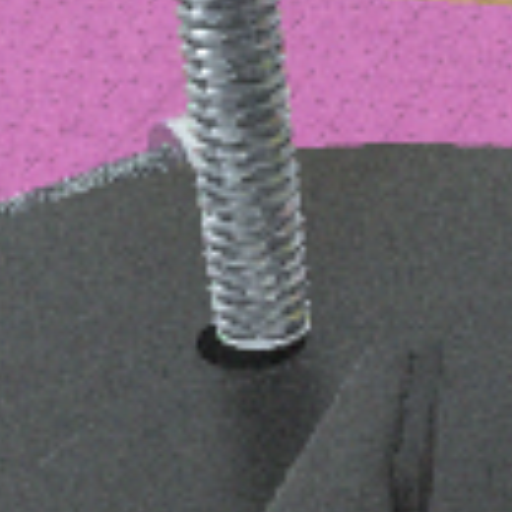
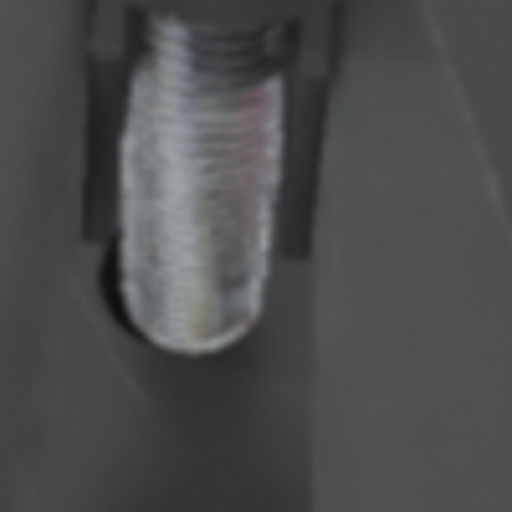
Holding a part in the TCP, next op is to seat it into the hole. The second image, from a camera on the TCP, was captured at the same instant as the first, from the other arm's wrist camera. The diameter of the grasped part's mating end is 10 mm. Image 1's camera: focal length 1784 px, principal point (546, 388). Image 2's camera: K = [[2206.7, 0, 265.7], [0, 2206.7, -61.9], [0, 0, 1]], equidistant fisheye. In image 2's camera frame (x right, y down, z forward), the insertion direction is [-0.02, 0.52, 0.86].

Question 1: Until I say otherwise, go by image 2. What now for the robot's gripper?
Swing the part's top 2.3° to the left, pivoting on its bottom. Shift the part 0.001 m to the left and 0.001 m further from the camera. Then push it straight in.
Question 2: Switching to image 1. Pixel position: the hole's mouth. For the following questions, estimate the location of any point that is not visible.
(251, 339)
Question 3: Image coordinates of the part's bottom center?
(264, 329)
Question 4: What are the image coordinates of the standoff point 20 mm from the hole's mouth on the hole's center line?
(230, 160)
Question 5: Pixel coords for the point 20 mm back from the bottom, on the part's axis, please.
(243, 146)
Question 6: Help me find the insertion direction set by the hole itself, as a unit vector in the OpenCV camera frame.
[0.01, 0.83, 0.55]
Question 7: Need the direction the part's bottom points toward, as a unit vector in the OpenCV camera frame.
[0.02, 0.85, 0.52]
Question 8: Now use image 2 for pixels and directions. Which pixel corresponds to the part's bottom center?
(192, 290)
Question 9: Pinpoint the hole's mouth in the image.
(174, 276)
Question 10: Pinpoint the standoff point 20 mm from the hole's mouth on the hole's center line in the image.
(169, 159)
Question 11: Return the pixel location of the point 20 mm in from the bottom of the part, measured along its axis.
(202, 174)
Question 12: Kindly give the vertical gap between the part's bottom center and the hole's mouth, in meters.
0.000
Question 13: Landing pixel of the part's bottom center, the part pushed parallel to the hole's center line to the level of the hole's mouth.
(192, 292)
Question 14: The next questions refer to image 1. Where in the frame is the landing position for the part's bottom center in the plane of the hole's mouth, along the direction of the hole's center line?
(264, 331)
